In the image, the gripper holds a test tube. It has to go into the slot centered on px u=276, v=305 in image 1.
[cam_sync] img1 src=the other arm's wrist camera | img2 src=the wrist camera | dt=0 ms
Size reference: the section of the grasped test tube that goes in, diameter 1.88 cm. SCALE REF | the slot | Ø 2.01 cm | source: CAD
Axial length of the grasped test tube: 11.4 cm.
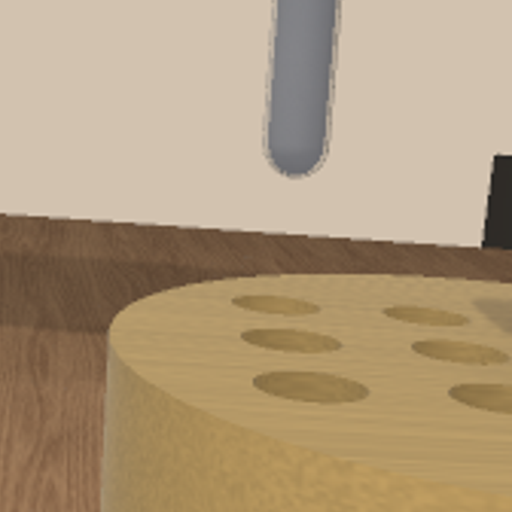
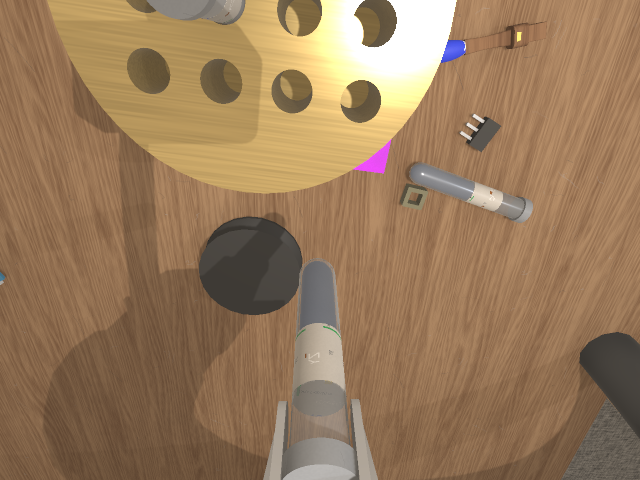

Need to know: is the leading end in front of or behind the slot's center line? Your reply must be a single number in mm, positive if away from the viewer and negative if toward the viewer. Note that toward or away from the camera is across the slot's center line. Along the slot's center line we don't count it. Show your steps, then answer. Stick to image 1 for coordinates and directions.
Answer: Leading end at (293, 177), slot at (276, 305)
Gap along the axis ≈ 20.0 mm
Pushed straight in, it lands at (287, 248)
Its miss has a component of 56.7 px away from the viewer
Scale that way ≈ 0.67 px/mm
Offset = 56.7 / 0.67 = 84.6 mm
So: 84.6
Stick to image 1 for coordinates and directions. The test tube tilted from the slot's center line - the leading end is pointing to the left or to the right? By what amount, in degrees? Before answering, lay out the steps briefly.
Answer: Leading end at (293, 177)
30 mm back along its center line: (301, 67)
If it were straight, that would be at (303, 67)
The difference has a component of 1.1 px to the left
At about 3.64 px/mm, that's 1.1 / 3.64 = 0.3 mm
Its tail end leans asin(0.3 / 30) = 1° that way, so its leading end points to the right
So: 1° right
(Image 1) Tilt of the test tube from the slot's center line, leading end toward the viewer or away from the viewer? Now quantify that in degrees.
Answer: 1° toward
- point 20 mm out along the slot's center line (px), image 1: (284, 214)
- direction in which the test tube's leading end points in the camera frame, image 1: [-0.09, 0.96, 0.27]
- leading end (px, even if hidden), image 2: (317, 266)
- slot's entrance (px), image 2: (360, 101)
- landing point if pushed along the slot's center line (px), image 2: (317, 249)
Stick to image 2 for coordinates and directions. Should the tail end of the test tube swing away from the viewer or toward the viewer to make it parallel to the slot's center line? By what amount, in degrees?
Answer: 1° toward
